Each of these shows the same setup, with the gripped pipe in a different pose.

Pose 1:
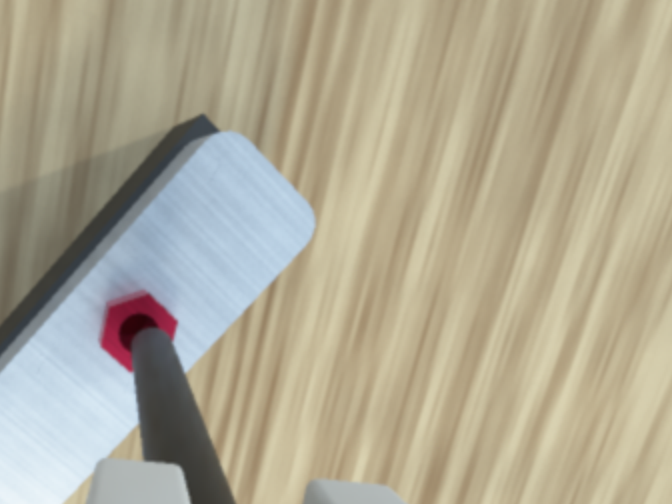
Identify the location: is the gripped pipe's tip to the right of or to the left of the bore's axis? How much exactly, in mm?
1 mm right
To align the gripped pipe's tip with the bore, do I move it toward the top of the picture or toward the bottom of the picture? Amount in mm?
1 mm up
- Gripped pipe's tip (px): (152, 349)
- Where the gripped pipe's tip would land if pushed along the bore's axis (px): (144, 337)
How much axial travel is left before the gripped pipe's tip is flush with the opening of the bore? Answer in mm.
Hard to tell when looking along the axis: probably 4 to 21 mm. A side view would help.

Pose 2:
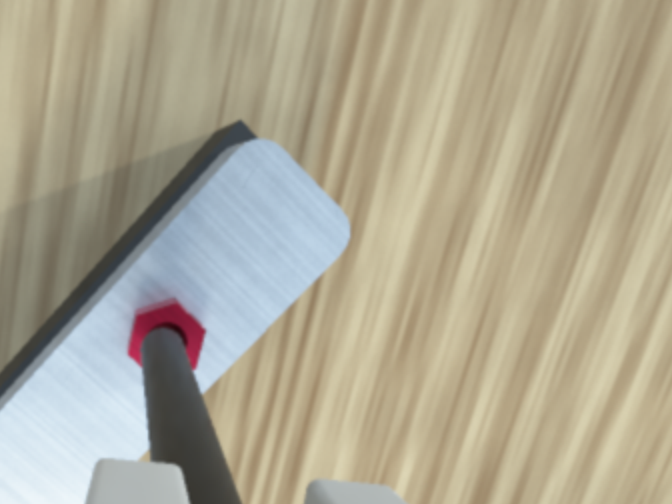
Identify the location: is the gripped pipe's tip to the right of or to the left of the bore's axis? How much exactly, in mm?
2 mm left
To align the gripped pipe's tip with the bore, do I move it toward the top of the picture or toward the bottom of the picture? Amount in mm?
1 mm down
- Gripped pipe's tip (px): (162, 349)
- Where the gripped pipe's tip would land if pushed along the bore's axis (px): (158, 338)
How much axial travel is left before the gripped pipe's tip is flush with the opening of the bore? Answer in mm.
Hard to tell when looking along the axis: probably 3 to 20 mm. A side view would help.
